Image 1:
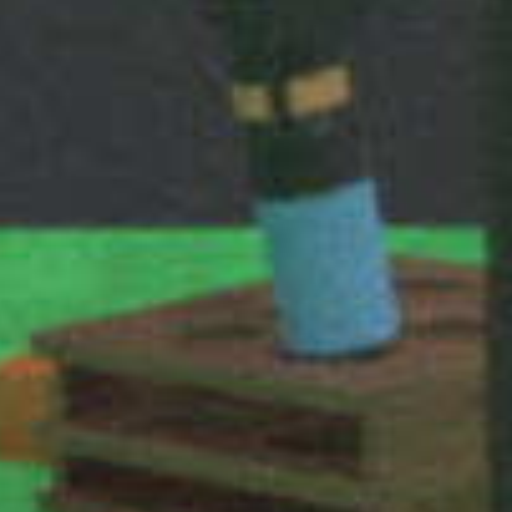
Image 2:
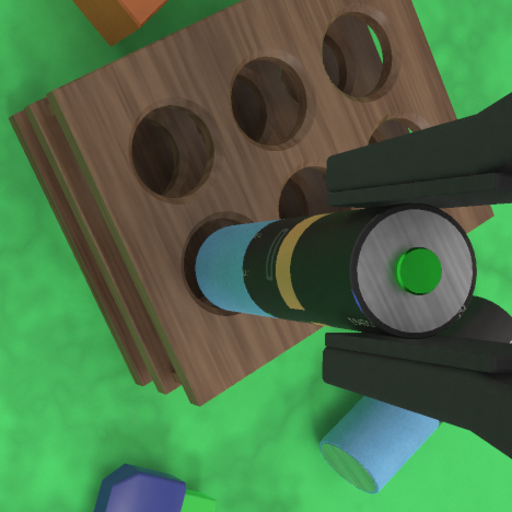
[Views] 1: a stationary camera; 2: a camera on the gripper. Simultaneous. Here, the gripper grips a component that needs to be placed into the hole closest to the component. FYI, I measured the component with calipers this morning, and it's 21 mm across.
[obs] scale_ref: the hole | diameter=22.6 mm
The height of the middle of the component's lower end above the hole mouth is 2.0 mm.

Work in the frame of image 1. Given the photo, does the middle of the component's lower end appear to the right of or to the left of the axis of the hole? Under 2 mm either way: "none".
none
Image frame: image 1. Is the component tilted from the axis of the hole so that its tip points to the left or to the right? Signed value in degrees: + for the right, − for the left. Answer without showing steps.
+10
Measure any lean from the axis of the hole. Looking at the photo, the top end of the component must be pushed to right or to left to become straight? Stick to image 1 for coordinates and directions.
right
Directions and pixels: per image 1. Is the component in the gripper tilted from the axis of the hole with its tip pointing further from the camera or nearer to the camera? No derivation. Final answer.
Further
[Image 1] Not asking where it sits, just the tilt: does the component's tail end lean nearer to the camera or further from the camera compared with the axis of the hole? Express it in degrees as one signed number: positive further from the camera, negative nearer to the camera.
-4
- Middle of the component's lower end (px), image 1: [342, 338]
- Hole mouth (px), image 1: [333, 348]
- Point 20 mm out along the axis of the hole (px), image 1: [333, 239]
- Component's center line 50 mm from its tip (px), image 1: [289, 71]
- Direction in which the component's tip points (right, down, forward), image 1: [0.20, 0.93, 0.31]
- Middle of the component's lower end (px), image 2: [236, 268]
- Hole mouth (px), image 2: [227, 263]
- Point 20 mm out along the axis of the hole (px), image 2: [277, 264]
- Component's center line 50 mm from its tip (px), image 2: [345, 270]
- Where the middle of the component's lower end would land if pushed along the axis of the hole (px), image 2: [231, 268]
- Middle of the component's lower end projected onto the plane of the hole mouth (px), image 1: [342, 349]
